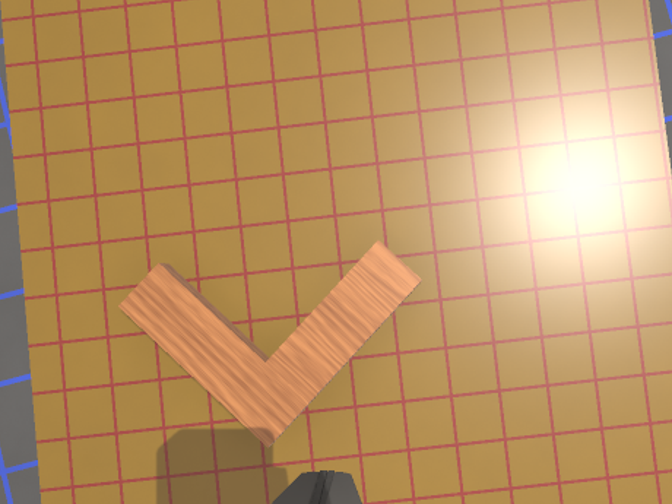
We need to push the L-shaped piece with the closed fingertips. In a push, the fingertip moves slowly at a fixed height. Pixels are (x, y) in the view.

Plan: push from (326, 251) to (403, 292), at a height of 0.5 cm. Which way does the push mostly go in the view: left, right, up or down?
right

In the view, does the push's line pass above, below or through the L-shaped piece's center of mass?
Above it

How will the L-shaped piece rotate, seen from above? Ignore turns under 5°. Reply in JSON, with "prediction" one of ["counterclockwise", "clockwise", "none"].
{"prediction": "clockwise"}
